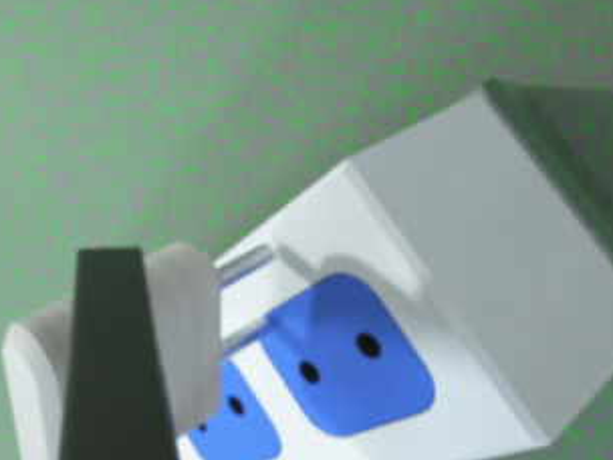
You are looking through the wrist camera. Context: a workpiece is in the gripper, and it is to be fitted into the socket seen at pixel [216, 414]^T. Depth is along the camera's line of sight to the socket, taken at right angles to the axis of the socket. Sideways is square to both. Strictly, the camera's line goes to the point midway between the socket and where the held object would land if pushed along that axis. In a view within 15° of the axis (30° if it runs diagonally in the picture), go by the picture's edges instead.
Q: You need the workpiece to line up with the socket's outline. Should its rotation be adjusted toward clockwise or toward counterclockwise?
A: It should be adjusted toward clockwise.
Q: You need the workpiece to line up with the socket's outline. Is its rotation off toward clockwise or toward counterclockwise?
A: It's off toward counterclockwise.
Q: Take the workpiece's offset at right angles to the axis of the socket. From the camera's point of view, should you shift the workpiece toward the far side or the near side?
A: The far side
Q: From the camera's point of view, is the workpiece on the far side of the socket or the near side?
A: The near side
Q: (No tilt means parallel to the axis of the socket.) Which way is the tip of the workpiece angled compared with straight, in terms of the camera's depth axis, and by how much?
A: Toward the camera, 3.4°
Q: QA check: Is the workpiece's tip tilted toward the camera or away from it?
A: The tip is tilted 3.4° toward the camera.
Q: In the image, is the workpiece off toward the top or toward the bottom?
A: Top
